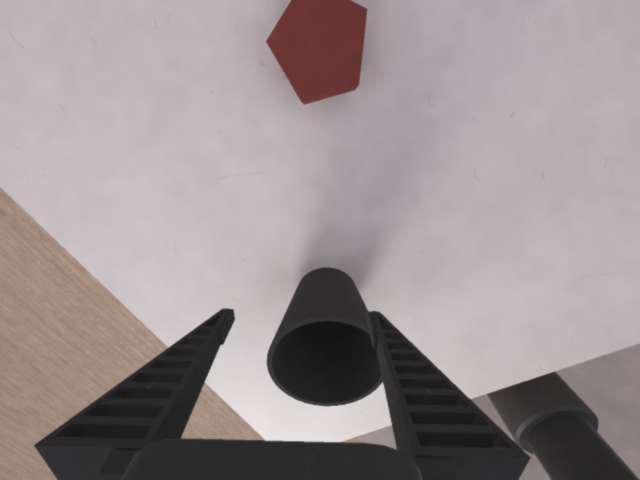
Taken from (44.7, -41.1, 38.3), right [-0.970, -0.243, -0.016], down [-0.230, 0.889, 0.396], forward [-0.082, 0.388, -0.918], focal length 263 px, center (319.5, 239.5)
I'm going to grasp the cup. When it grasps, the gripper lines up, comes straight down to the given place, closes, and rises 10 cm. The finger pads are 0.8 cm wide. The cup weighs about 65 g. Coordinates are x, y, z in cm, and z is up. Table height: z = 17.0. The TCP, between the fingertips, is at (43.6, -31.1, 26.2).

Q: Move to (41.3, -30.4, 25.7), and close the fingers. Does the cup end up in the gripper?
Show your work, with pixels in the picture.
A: Open fingertips: (272, 325) and (396, 328)
Their height above the table: 8.7 cm
Way in: clear.
Between the pads: nothing. They close 0.4 cm short of it.
Answer: No

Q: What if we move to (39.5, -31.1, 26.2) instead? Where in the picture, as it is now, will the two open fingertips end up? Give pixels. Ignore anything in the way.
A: (303, 329) and (433, 331)

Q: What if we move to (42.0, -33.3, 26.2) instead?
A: (266, 289) and (406, 292)

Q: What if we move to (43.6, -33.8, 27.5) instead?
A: (232, 289) and (388, 292)

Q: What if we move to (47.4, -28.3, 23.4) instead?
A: (187, 307) and (295, 310)
